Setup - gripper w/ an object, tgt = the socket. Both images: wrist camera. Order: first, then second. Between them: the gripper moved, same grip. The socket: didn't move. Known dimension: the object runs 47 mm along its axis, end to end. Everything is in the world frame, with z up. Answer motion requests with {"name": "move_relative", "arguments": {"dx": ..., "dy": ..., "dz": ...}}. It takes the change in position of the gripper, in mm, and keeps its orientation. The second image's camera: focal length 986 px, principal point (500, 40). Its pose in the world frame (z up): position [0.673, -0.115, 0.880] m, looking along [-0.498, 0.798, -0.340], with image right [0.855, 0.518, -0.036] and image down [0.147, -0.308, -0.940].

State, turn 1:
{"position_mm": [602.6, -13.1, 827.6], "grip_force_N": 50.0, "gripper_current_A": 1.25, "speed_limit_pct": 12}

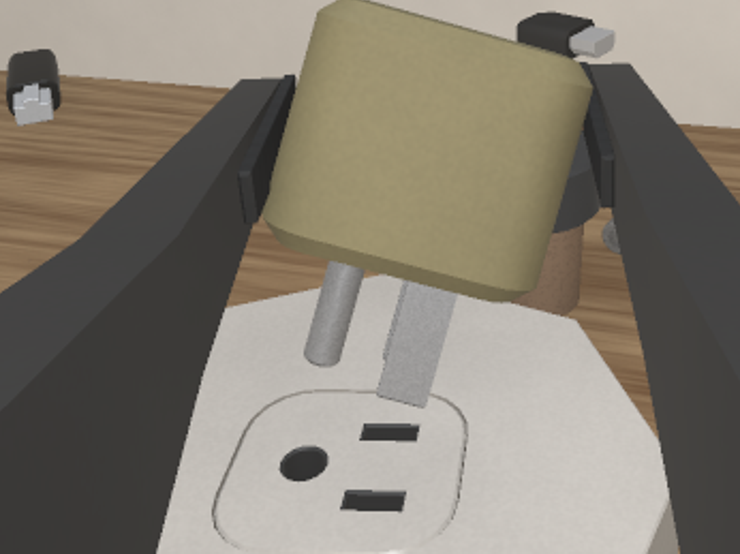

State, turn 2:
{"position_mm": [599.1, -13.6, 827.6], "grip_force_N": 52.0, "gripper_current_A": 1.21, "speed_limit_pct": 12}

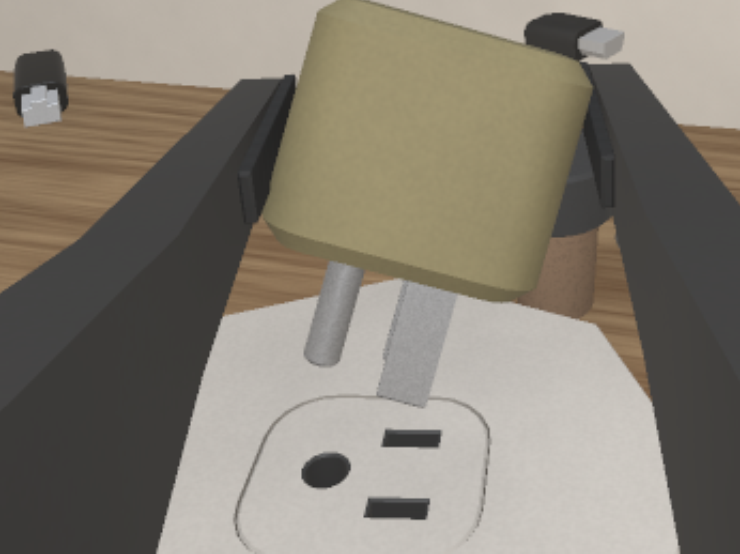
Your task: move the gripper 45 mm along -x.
{"name": "move_relative", "arguments": {"dx": -45.0, "dy": 0.0, "dz": 0.0}}
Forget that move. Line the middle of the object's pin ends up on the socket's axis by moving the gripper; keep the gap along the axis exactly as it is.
{"name": "move_relative", "arguments": {"dx": -1.9, "dy": 0.8, "dz": 0.0}}
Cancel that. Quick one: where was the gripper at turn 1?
[602.6, -13.1, 827.6]
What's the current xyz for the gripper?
[599.1, -13.6, 827.6]
